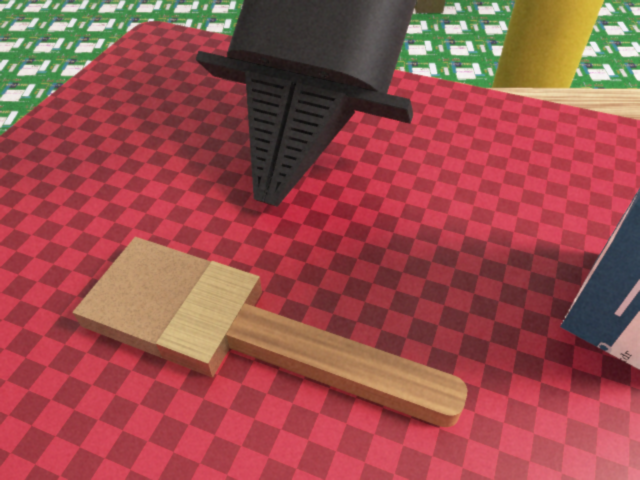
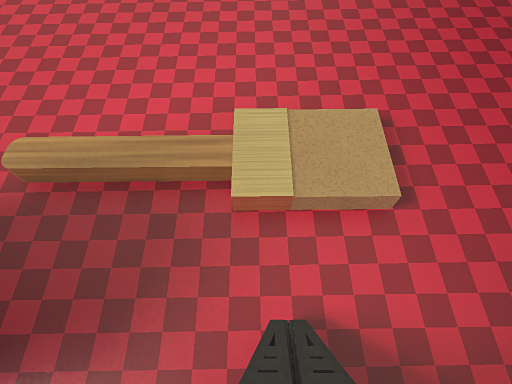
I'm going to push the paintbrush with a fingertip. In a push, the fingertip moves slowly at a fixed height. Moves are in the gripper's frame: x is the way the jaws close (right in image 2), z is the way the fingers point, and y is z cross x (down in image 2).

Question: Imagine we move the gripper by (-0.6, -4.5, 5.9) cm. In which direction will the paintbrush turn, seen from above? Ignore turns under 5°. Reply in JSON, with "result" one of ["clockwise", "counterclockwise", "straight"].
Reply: {"result": "counterclockwise"}

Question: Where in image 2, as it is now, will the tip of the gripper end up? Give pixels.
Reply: (266, 154)

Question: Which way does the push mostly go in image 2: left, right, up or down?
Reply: up

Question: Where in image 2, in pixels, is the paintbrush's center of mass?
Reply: (237, 157)

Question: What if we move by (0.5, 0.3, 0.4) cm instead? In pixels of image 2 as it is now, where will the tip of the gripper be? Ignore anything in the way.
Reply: (301, 324)

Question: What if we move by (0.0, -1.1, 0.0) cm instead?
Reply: (288, 303)

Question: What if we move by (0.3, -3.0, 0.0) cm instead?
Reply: (302, 255)
